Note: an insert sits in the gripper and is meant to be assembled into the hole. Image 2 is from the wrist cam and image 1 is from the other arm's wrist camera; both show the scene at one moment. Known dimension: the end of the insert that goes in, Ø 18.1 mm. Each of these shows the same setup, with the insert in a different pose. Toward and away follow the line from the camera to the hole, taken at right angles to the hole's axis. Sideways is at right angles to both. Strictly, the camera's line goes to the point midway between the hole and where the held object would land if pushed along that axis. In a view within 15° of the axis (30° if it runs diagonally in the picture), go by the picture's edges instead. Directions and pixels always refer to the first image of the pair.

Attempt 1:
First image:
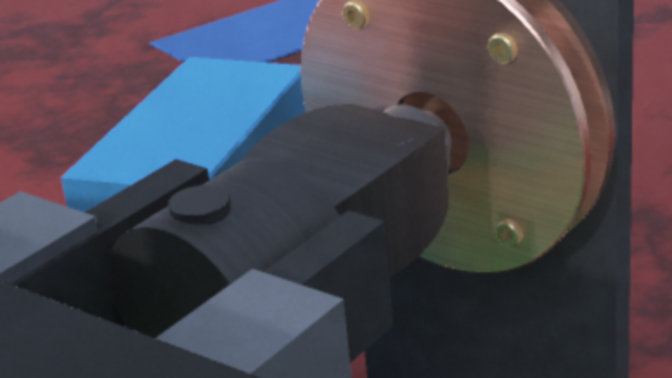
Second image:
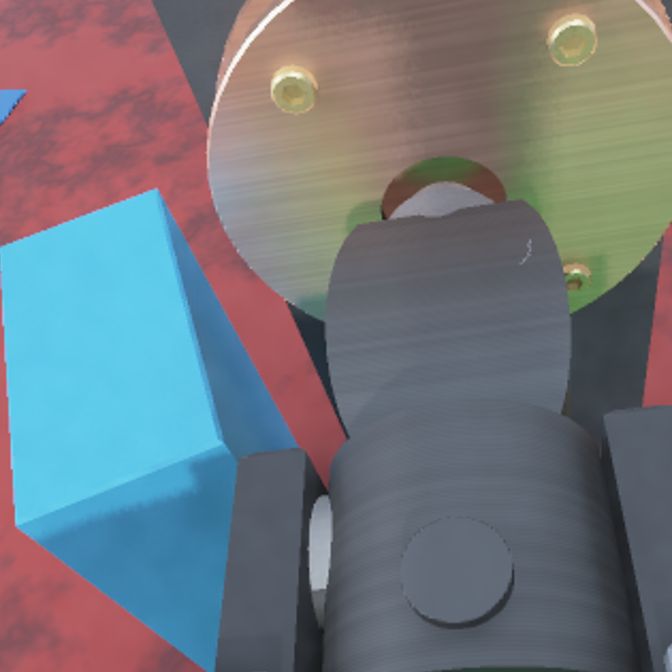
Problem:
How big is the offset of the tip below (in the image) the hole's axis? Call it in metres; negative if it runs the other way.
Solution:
0.0000

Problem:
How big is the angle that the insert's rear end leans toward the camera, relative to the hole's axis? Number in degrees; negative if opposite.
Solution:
0

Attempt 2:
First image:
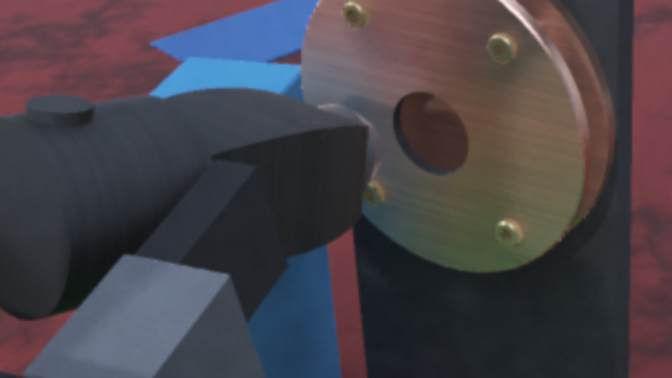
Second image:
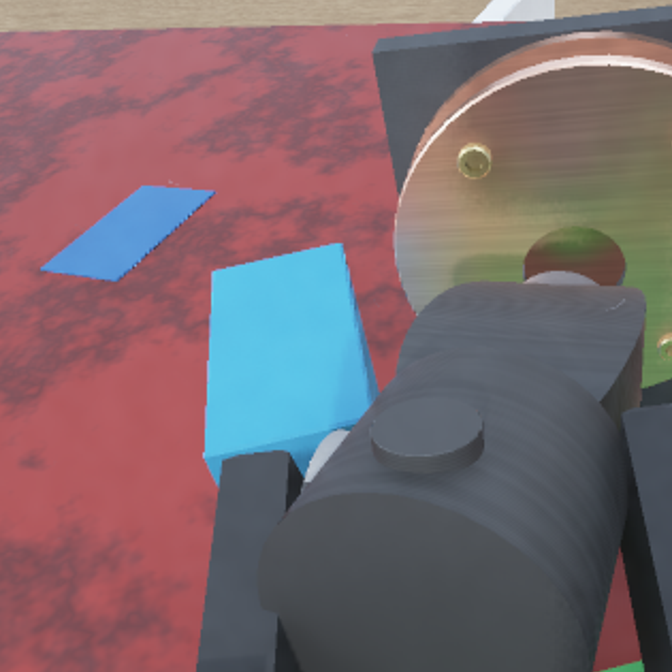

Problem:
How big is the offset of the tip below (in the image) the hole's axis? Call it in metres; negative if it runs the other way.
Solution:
-0.0053

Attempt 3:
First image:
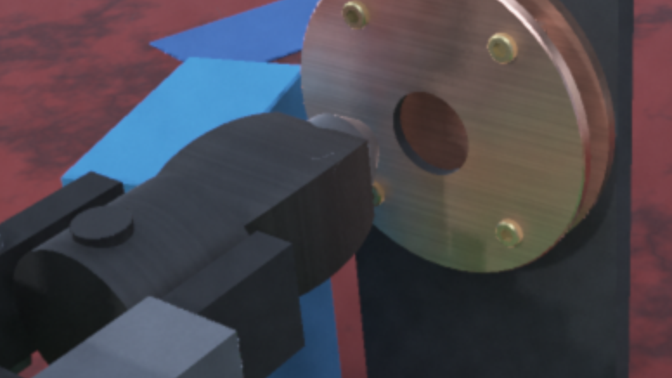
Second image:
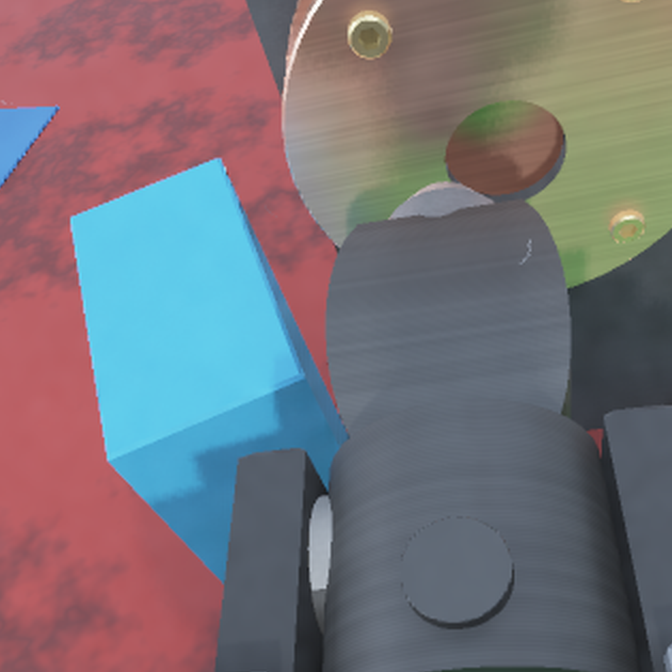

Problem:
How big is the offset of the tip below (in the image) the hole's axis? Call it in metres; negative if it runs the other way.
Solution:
-0.0068

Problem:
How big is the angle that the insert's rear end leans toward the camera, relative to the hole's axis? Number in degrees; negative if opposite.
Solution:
-2

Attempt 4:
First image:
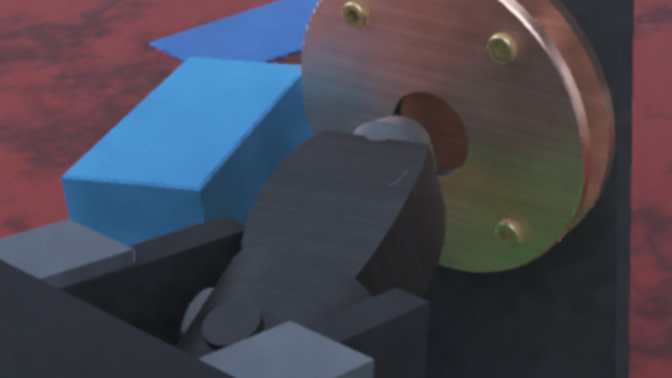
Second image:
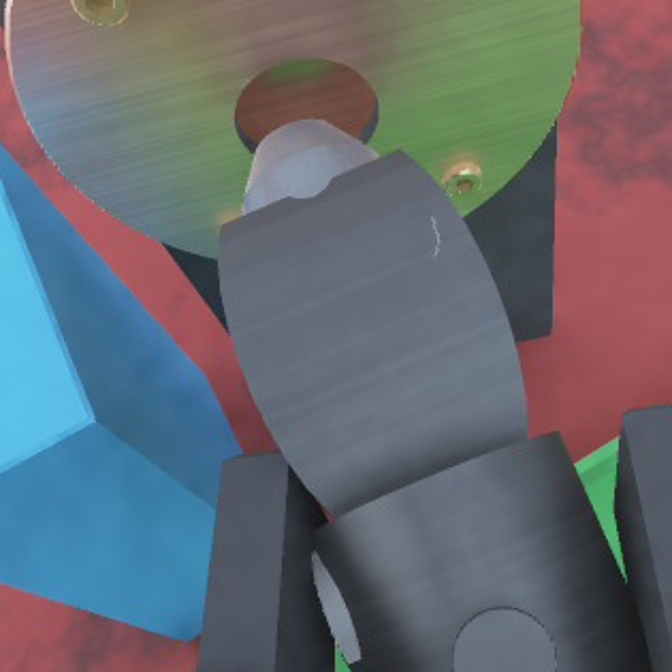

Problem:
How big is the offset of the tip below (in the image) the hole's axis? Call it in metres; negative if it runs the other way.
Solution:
-0.0026

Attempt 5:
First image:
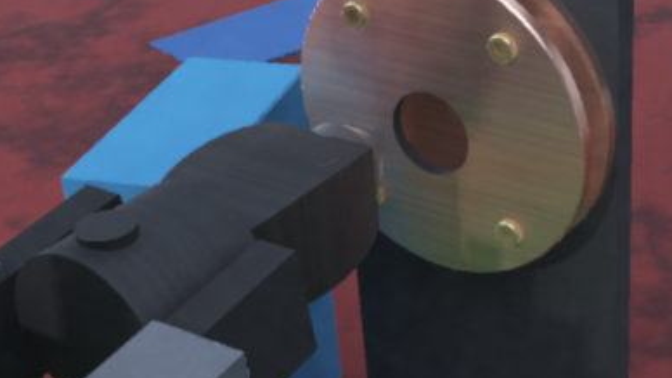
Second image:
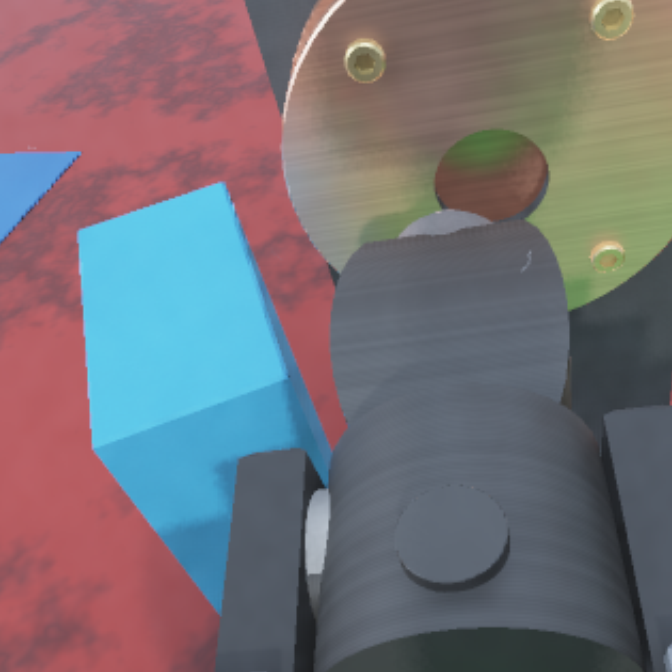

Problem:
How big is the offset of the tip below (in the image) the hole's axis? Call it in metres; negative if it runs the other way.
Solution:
-0.0048

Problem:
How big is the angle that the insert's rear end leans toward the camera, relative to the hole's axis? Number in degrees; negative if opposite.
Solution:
0

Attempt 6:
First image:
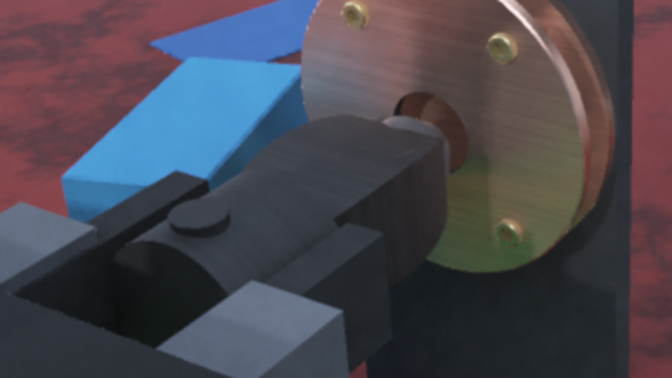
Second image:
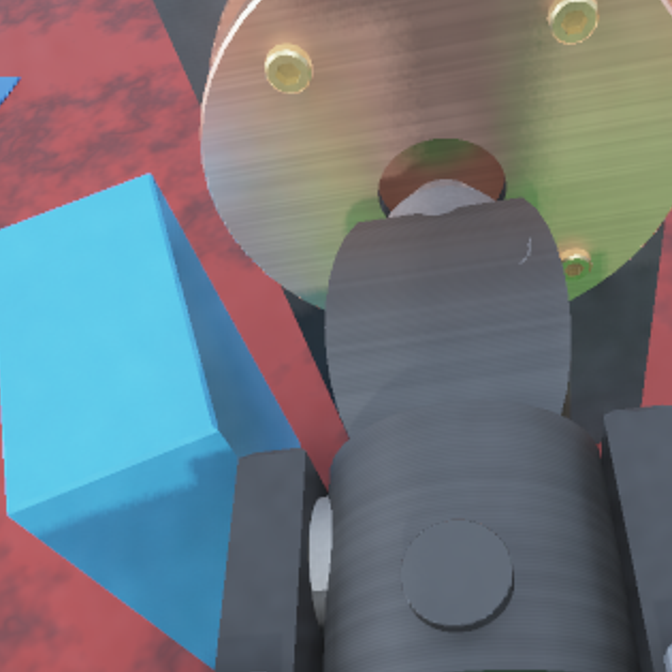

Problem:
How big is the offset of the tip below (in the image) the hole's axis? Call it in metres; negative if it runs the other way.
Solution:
+0.0016

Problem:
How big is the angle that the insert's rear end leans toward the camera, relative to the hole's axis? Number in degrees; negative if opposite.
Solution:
0
